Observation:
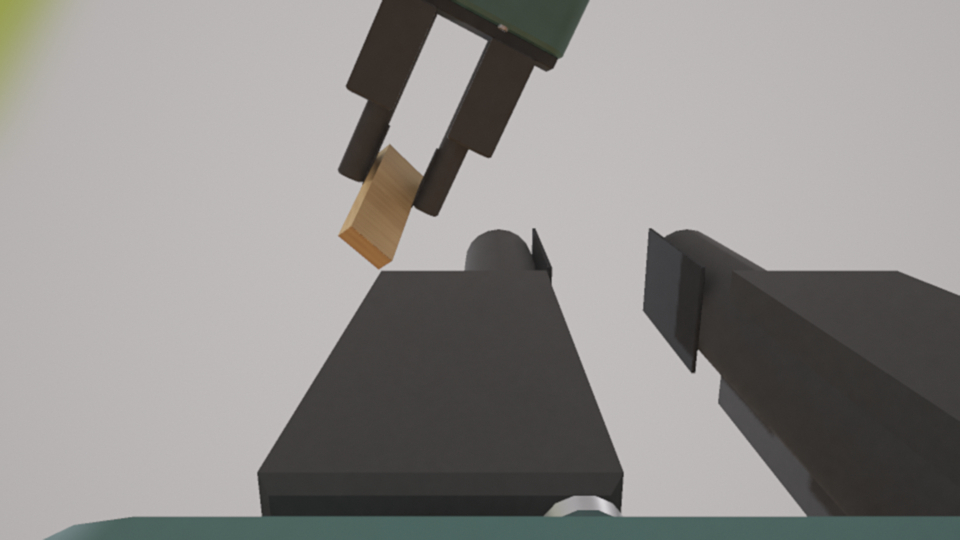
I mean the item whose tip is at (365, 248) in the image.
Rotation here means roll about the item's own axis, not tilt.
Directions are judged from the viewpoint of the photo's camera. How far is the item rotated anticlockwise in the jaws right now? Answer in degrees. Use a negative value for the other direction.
-23

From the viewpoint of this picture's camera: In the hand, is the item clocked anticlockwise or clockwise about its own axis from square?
clockwise

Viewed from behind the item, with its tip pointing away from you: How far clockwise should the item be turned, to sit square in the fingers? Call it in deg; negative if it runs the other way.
+23

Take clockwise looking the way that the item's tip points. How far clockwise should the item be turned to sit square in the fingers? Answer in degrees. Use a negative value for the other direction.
+23
